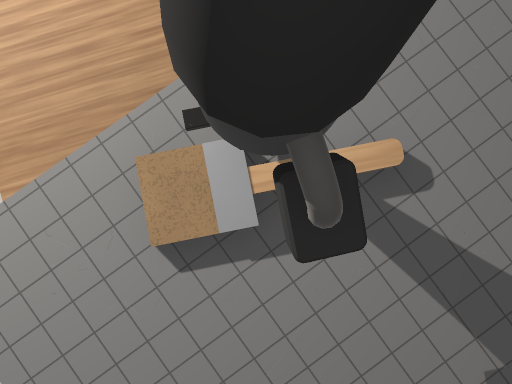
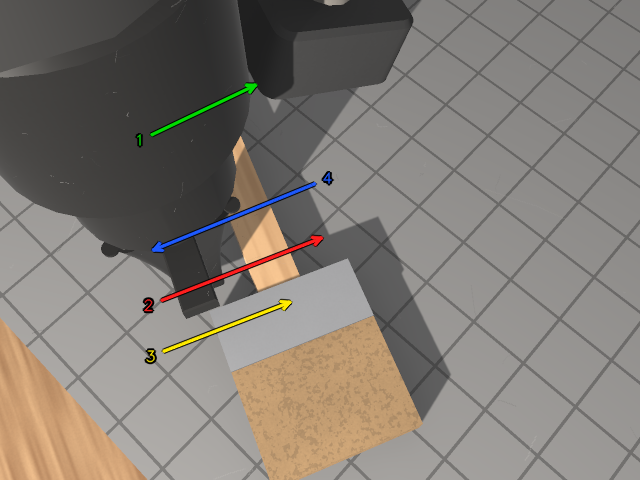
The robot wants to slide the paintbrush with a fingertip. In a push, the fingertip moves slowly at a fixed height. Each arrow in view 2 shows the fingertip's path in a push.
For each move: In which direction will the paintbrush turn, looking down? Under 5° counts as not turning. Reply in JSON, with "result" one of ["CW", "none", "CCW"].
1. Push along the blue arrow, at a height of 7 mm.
{"result": "CCW"}
